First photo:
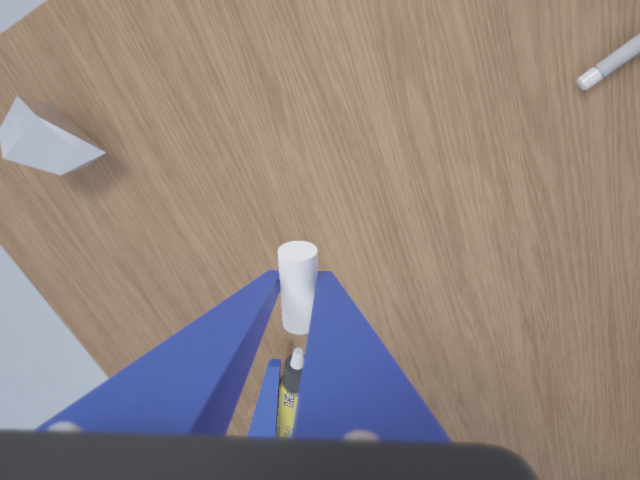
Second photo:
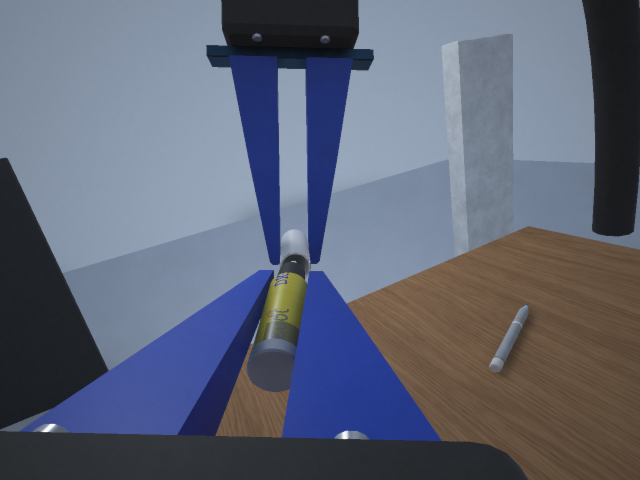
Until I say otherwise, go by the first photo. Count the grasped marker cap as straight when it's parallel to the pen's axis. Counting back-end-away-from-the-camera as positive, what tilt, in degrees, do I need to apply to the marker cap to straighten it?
-4 degrees
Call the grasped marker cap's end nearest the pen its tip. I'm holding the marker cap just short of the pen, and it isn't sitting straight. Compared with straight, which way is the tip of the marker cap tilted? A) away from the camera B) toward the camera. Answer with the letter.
B
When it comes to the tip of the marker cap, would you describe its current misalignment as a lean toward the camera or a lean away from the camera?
Toward
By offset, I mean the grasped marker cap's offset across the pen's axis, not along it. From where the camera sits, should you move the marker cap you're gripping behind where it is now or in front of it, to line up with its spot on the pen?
In front
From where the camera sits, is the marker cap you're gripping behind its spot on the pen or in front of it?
Behind
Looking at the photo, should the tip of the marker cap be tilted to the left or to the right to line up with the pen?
To the left.
